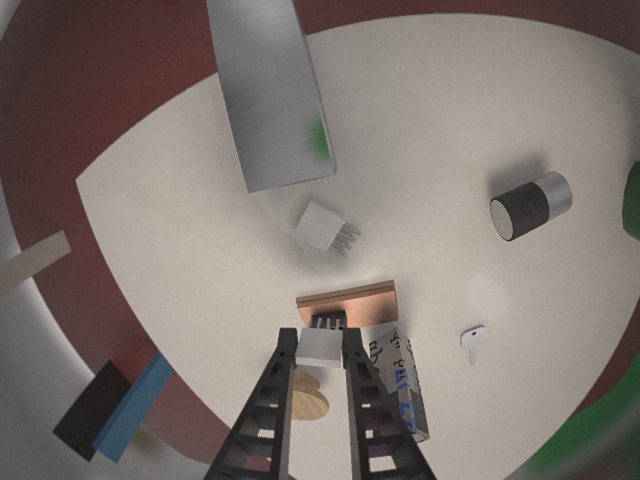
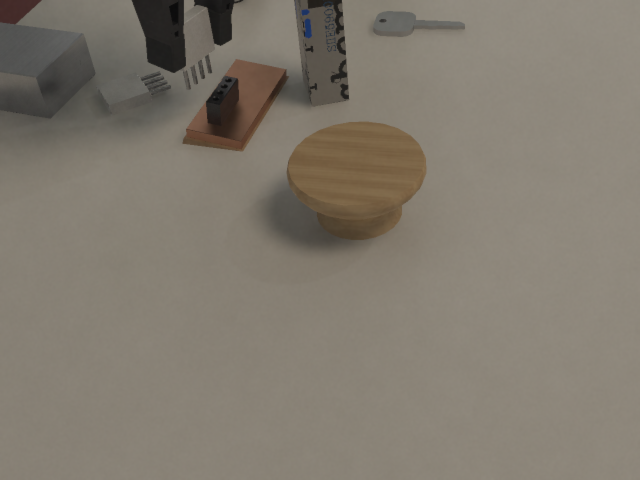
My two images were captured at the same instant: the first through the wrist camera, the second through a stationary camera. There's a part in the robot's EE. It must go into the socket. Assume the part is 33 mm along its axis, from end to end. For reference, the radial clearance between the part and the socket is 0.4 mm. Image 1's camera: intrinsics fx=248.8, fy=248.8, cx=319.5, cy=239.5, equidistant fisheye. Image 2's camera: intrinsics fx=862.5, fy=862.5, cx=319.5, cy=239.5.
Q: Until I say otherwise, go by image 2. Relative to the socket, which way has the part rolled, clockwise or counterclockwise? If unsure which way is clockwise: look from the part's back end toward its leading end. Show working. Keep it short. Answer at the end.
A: Across its leading end, its midline runs from (187, 89) to (211, 71)
Matched to the socket, that would run from (192, 90) to (206, 70)
So it's rolled about 16° clockwise
Answer: clockwise

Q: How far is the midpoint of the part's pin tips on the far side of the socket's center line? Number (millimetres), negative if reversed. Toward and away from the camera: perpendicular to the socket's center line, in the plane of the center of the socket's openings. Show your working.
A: Image 2: leading end at (199, 80), socket at (222, 89)
Image 1: leading end at (324, 319), socket at (328, 330)
Let g be the gap along the axis, d the offset away from image 2's camera, and s the offset to the right in image 2
s ≈ -10.0 mm
In image 2 it looks 4.5 mm out along the axis: 0.82 g + 0.57 d + 0.01 s = 4.5
In image 1 it looks -6.2 mm out along the axis: 0.76 g - 0.45 d + 0.47 s = -6.2
Solving: g = 1.5 mm, d = 5.9 mm
Answer: 5.9

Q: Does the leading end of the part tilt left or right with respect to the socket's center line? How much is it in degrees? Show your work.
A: Leading end at (199, 80)
30 mm back along its center line: (187, 21)
If it were straight, that would be at (194, 22)
The difference has a component of 7.0 px left
At about 2.31 px/mm, that's 7.0 / 2.31 = 3.0 mm
Its back end leans asin(3.0 / 30) = 6° that way, so its leading end points right
Answer: 6° right
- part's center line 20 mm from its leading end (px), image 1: (320, 344)
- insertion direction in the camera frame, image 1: [0.08, -0.47, 0.88]
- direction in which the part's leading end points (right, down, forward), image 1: [0.11, -0.38, 0.92]
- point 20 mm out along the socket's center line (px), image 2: (219, 51)
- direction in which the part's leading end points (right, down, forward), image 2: [0.08, 0.73, 0.68]
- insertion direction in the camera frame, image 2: [-0.02, 0.71, 0.70]
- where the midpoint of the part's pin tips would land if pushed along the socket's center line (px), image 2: (199, 83)
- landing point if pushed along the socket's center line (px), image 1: (324, 317)

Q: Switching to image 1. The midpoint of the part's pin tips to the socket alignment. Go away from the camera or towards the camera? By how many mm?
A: 11.2 mm away

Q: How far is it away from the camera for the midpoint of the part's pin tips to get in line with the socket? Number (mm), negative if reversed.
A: 11.2
